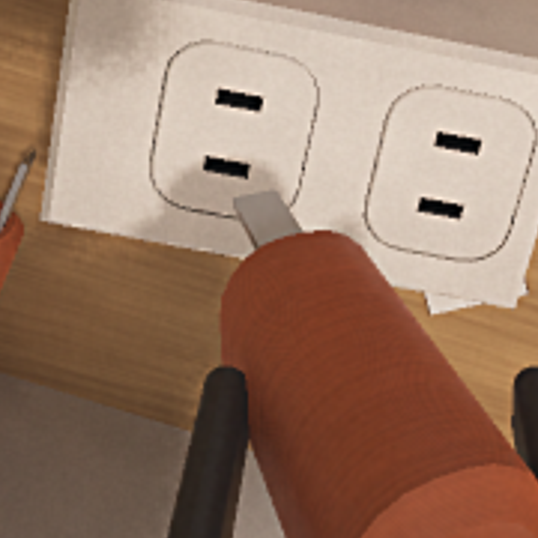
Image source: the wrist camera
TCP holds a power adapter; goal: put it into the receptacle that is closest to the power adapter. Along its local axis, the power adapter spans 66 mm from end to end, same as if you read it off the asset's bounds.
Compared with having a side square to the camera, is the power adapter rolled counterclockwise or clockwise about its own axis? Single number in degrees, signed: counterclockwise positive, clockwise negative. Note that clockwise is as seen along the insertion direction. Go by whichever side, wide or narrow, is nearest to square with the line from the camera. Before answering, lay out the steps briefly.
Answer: Across its tip, its midline runs from (234, 243) to (277, 234)
Square to the camera, that would run from (236, 251) to (275, 226)
So it's rolled about 23° clockwise
Answer: -23

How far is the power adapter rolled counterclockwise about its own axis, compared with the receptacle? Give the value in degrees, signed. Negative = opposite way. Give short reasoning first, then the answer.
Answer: Across its tip, its midline runs from (234, 243) to (277, 234)
Matched to the receptacle, that would run from (234, 238) to (276, 238)
So it's rolled about 12° counterclockwise
Answer: +12

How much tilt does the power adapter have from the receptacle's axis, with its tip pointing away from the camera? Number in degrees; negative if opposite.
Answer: +12

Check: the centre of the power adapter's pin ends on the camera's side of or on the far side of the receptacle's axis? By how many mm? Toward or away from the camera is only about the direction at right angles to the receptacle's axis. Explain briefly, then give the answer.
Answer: Tip at (255, 238), receptacle at (232, 134)
Gap along the axis ≈ 24.3 mm
Pushed straight in, it lands at (274, 150)
Its miss has a component of 6.4 px away from the camera
Scale that way ≈ 5.34 px/mm
Offset = 6.4 / 5.34 = 1.2 mm
Answer: 1.2 mm to the far side

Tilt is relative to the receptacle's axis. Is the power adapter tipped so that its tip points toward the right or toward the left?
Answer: Its tip points toward the left.

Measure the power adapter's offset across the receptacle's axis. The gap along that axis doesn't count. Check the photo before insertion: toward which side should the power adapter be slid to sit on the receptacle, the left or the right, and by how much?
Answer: The left, 7.4 mm
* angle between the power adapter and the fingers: 23°
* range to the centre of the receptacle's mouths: 16.4 cm
